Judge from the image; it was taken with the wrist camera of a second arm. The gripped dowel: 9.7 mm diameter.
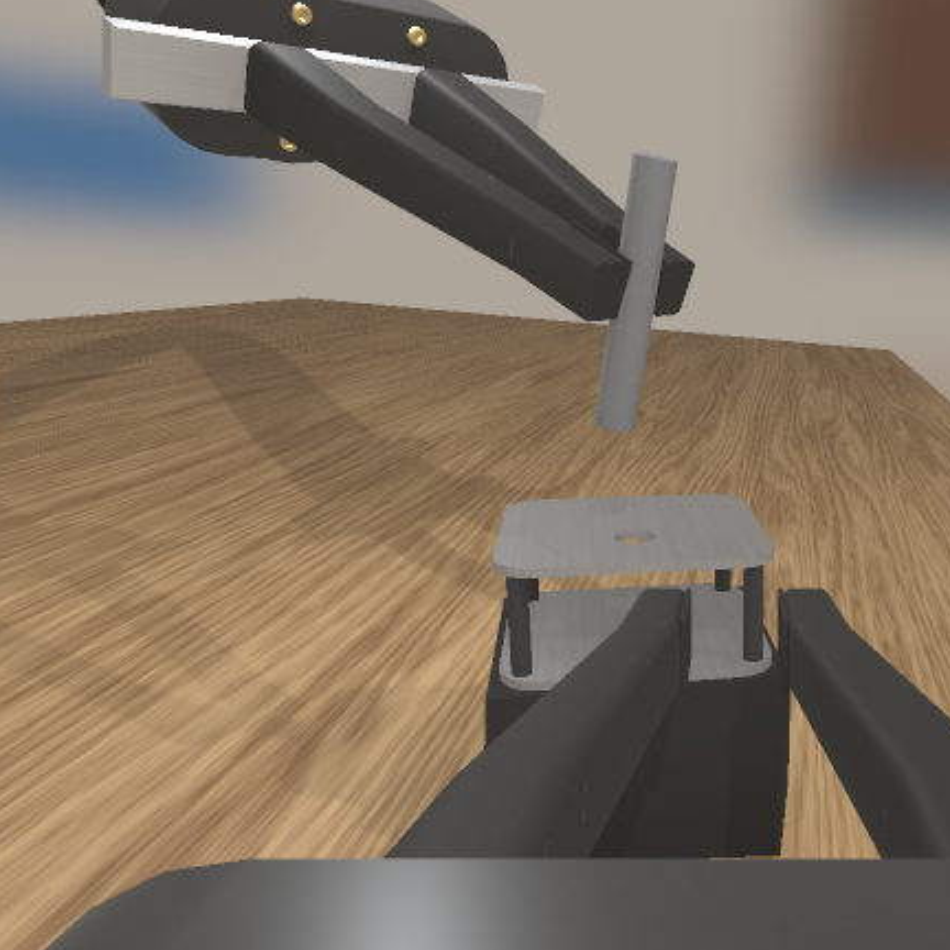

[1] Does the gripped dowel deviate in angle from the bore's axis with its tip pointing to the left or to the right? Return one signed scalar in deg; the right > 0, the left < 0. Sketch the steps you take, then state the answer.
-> Tip at [614, 424]
50 mm back along its center line: [647, 211]
If it were straight, that would be at [609, 205]
The difference has a component of 37.8 px to the right
At about 4.55 px/mm, that's 37.8 / 4.55 = 8.3 mm
Its rear end leans asin(8.3 / 50) = 10° that way, so its tip points to the left
Answer: -10
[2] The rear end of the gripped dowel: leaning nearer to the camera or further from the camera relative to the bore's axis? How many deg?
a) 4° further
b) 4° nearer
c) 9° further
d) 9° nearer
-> d
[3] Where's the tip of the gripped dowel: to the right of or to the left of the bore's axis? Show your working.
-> Tip at [614, 424], bore at [634, 536]
Gap along the axis ≈ 29.0 mm
Pushed straight in, it lands at [617, 540]
Its miss has a component of 17.3 px to the left
Scale that way ≈ 4.06 px/mm
Offset = 17.3 / 4.06 = 4.3 mm
Answer: Left
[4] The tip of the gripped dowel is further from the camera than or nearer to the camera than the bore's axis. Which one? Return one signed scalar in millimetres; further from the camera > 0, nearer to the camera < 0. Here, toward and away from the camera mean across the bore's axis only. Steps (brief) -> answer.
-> Tip at [614, 424], bore at [634, 536]
Gap along the axis ≈ 29.0 mm
Pushed straight in, it lands at [617, 540]
Its miss has a component of 3.6 px nearer to the camera
Scale that way ≈ 1.22 px/mm
Offset = 3.6 / 1.22 = 3.0 mm
Answer: -3.0
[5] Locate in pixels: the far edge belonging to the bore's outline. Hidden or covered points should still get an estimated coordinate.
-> [634, 530]
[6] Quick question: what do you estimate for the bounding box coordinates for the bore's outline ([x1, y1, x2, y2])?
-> [613, 530, 655, 543]
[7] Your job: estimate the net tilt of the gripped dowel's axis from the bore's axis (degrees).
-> 13°
